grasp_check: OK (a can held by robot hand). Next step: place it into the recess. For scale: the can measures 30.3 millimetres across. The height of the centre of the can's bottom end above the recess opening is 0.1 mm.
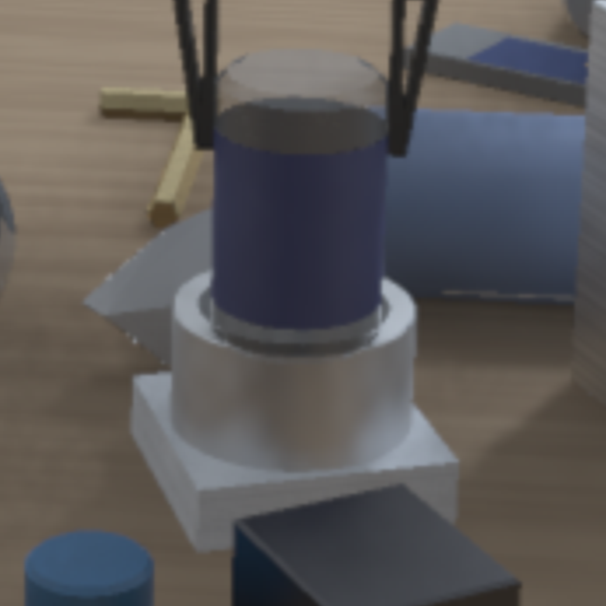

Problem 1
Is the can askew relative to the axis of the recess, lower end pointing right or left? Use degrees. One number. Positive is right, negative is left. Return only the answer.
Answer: 0
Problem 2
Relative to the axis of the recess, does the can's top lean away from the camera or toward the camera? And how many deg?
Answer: 0 deg
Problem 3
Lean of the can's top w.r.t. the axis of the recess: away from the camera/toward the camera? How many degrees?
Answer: 0 deg
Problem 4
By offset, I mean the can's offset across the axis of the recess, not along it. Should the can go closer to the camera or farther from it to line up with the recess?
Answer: Farther
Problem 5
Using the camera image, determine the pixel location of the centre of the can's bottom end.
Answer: (295, 334)
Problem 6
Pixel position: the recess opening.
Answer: (293, 304)
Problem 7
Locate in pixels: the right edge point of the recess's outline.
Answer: (390, 308)
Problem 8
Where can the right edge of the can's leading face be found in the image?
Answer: (368, 336)
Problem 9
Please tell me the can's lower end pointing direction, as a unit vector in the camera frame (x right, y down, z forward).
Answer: [-0.02, 0.97, 0.24]
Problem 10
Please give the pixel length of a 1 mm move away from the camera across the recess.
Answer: 2.2
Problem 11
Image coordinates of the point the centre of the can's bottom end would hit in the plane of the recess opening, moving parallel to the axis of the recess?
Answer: (295, 335)
